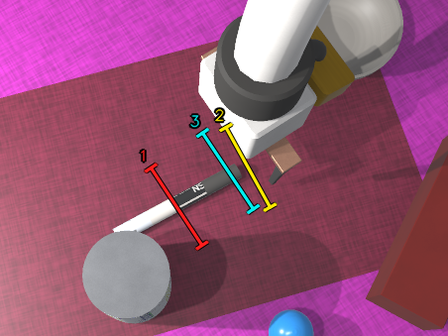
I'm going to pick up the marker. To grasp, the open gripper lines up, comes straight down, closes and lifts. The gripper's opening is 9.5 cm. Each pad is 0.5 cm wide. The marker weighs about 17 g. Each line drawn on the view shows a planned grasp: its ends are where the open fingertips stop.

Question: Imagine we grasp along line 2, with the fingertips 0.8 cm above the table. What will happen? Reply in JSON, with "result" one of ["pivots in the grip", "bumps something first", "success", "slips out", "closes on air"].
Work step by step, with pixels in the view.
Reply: Open fingertips: [225, 127] and [270, 207]
Way in: clear.
Between the pads: nothing. They close 0.8 cm to the side of it.
Answer: {"result": "closes on air"}
